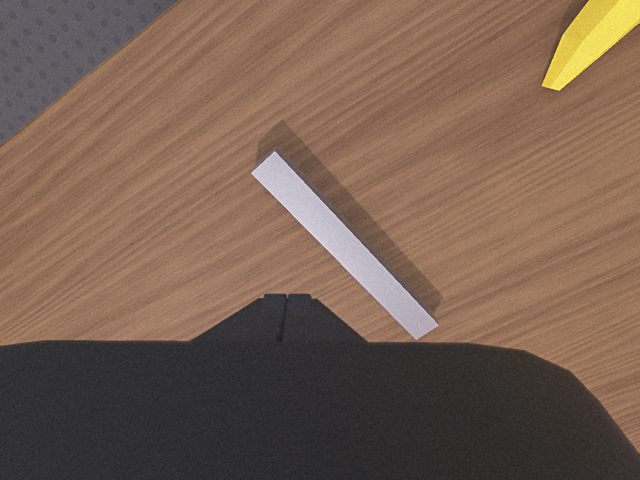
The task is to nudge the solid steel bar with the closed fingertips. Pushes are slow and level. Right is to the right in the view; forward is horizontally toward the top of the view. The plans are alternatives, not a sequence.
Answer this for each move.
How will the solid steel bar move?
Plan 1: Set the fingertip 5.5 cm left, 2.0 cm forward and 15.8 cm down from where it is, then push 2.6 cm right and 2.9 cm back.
It slides along with almost no turn.
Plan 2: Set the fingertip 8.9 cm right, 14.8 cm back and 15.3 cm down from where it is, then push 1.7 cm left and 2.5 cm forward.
It slides along with almost no turn.
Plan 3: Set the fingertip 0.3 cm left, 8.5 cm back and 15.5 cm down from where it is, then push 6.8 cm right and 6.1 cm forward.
It slides, and turns clockwise by about 35° (seen from above).
